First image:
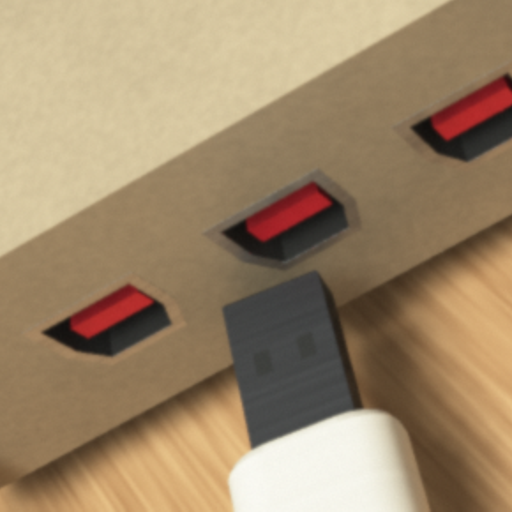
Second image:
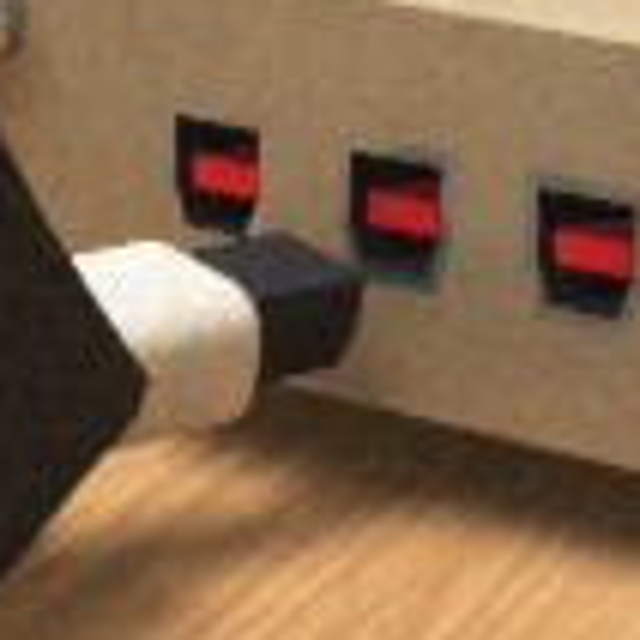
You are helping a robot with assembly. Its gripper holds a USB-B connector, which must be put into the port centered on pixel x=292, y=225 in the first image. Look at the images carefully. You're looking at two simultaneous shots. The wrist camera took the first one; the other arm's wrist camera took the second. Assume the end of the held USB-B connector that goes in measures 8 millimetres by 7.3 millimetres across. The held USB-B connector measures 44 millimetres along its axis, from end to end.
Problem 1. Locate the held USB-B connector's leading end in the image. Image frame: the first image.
(282, 305)
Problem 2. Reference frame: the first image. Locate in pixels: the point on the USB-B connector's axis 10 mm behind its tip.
(311, 425)
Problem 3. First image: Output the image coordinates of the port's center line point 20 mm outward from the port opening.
(354, 479)
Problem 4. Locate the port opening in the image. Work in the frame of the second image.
(395, 215)
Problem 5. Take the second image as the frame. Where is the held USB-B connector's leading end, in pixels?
(319, 301)
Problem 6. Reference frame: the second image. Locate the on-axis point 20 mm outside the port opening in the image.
(181, 248)
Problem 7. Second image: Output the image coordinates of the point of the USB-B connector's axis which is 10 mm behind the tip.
(214, 325)
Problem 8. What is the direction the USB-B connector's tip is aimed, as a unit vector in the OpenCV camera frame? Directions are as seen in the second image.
[0.60, -0.26, 0.75]
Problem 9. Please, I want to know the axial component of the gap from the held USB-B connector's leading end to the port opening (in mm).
1.6
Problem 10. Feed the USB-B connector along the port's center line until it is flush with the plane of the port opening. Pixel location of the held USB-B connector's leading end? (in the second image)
(335, 298)
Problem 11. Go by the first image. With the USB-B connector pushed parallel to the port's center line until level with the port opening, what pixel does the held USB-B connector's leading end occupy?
(278, 287)
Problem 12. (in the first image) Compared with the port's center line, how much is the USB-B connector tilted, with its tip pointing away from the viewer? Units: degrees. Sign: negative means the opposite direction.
-2.2
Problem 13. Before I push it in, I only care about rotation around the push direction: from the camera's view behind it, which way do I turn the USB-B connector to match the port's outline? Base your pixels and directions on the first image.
Counterclockwise
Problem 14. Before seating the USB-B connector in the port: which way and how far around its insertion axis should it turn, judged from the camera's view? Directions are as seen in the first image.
counterclockwise 13.2°
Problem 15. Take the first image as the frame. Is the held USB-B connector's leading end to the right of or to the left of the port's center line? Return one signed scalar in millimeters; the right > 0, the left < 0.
-2.1
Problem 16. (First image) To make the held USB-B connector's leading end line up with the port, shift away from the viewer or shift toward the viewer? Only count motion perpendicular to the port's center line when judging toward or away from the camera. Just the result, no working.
toward
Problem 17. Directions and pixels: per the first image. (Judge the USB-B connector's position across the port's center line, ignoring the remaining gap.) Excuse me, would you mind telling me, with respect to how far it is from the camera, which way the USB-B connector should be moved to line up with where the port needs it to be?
Nearer the camera
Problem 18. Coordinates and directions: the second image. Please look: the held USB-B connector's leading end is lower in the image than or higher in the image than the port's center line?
lower
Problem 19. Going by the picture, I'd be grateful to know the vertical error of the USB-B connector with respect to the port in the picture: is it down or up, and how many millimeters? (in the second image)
Down, 4.8 mm
